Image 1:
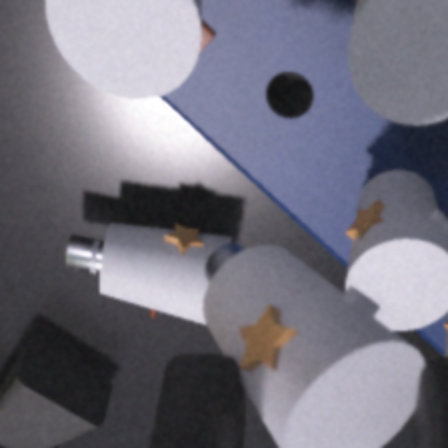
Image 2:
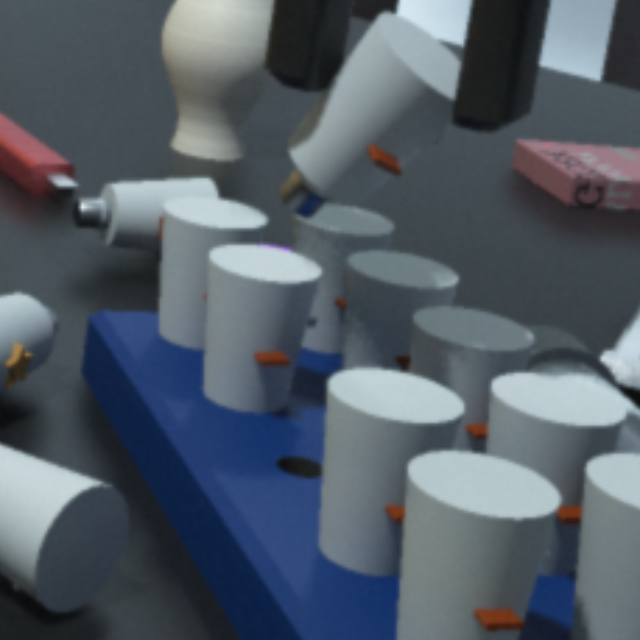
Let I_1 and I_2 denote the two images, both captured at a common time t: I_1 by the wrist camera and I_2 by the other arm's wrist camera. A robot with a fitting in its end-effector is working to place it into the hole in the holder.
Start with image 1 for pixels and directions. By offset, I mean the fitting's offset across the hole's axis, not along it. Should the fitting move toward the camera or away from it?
toward
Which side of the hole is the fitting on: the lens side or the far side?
the far side
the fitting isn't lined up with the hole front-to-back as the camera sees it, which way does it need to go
forward, toward the camera
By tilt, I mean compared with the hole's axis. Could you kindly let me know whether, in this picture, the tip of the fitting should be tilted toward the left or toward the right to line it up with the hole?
The tip should be tilted toward the right.
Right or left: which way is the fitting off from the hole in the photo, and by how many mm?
Left, 6 mm
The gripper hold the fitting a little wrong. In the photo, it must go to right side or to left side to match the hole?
Right side
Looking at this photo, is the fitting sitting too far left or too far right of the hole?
It's sitting too far left.
